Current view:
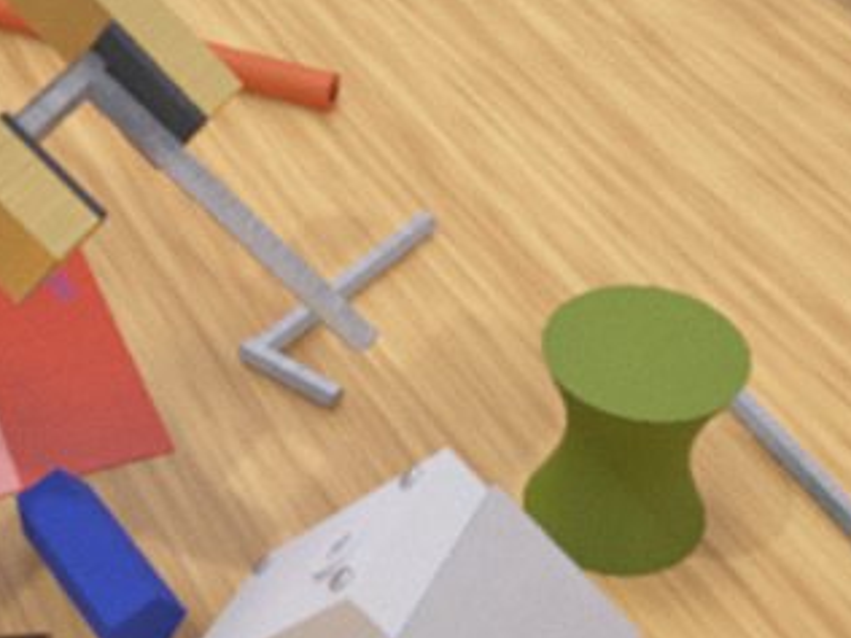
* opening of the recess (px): (336, 546)
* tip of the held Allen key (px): (369, 344)
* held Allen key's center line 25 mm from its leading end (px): (264, 246)
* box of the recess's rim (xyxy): [322, 533, 350, 559]
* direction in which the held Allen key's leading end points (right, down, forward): [0.72, 0.66, 0.22]
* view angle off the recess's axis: 77°
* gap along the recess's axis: 16 mm
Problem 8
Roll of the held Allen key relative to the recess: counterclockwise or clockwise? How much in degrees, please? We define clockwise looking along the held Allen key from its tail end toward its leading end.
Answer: Unclear from this view: probably between 33° clockwise and 4° counterclockwise. A closer look or another angle would help.
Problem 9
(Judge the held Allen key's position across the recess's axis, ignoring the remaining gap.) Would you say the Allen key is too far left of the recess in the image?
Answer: No
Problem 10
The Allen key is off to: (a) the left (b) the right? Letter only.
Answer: b
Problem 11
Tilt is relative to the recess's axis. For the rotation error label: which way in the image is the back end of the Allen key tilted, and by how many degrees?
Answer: Left, 3°
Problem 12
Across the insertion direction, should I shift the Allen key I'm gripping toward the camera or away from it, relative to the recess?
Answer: I should shift it toward the camera.
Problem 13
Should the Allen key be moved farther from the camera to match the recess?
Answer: No
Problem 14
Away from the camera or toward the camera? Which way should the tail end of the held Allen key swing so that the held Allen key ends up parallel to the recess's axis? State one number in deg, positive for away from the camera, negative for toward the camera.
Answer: -1
